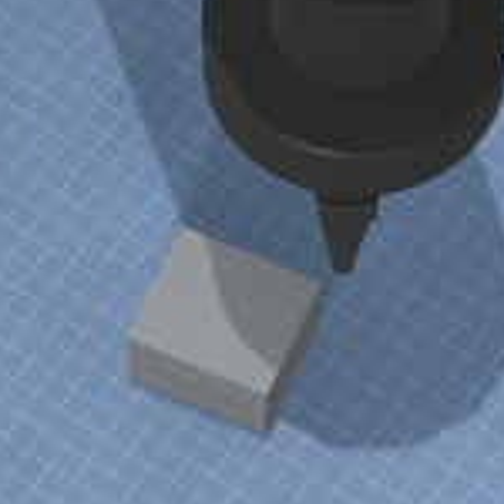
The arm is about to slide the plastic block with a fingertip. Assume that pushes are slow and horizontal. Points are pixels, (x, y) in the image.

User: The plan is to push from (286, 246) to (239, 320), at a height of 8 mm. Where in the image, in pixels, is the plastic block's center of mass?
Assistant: (224, 331)

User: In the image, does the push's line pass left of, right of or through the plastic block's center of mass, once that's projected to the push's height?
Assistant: Through it

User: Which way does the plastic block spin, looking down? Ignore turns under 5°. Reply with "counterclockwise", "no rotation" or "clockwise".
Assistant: no rotation
